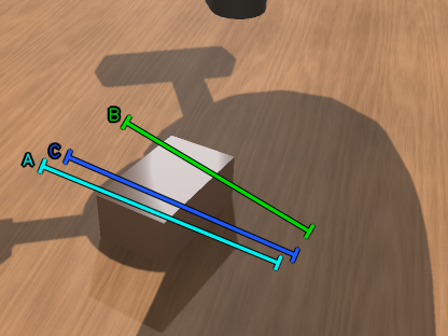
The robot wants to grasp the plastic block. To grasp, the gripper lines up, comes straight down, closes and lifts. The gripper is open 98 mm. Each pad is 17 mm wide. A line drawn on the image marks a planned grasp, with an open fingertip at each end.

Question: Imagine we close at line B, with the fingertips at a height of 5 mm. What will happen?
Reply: It slips out as the fingers close.
